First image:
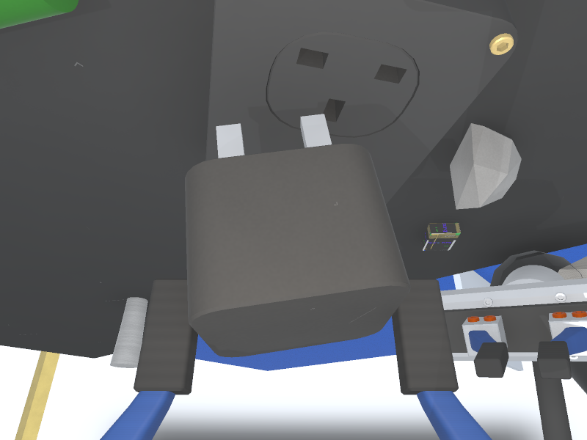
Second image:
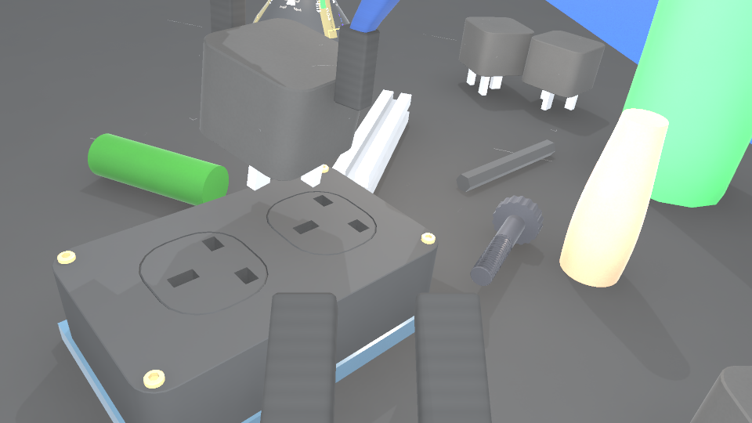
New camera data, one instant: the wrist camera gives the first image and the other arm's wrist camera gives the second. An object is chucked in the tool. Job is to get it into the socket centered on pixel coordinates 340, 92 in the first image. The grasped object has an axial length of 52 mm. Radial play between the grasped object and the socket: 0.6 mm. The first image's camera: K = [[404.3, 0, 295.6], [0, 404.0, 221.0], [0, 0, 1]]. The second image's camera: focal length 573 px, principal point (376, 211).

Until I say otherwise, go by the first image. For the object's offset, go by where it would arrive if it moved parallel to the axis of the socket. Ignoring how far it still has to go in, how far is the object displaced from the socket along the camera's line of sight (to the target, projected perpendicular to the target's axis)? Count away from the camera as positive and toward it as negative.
+6.2 mm
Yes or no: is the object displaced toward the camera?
No
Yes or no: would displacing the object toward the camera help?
Yes
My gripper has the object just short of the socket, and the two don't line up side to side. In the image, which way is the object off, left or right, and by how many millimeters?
Left, 19.5 mm
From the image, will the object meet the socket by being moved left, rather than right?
No
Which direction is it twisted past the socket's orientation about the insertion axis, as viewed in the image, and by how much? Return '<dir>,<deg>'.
counterclockwise,13
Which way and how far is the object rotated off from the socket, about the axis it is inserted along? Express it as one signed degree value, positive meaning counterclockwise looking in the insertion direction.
+13°
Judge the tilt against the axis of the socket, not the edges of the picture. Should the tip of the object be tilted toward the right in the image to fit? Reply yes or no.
yes
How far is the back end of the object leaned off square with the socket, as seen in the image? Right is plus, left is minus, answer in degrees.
9°
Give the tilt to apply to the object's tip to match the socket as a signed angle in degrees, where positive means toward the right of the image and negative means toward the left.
+9°
